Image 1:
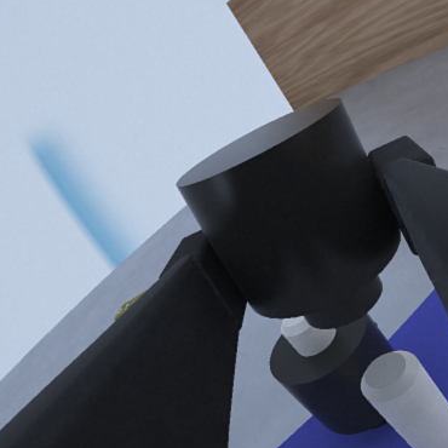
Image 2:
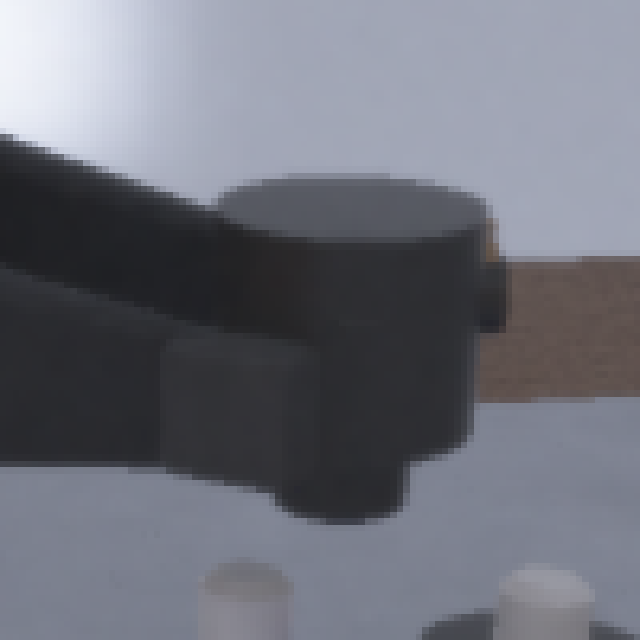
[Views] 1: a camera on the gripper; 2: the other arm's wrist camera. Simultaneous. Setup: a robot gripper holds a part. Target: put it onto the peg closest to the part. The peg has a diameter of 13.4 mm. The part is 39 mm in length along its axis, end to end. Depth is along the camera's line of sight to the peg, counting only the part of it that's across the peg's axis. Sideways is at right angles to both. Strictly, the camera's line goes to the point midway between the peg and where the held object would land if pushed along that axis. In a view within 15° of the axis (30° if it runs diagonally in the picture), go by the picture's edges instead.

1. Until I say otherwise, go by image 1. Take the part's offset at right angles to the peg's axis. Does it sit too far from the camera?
Yes.
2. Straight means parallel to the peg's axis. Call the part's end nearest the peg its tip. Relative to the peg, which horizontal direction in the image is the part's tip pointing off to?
Left
